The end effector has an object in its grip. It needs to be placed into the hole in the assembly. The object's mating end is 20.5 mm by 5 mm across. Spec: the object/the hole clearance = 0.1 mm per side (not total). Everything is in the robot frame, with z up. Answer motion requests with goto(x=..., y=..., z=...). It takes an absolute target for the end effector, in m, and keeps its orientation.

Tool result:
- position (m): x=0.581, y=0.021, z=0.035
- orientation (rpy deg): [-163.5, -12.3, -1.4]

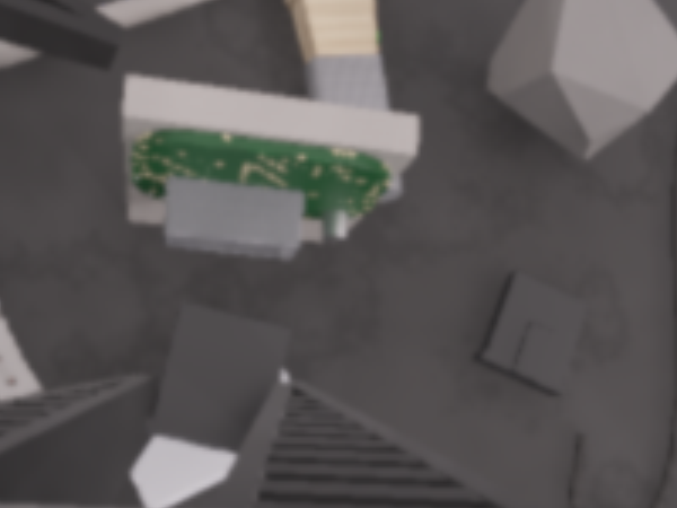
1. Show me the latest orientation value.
[-163.5, -12.3, -1.4]

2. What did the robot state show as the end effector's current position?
x=0.581, y=0.021, z=0.035

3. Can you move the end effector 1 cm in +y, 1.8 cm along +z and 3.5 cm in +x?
goto(x=0.616, y=0.031, z=0.053)
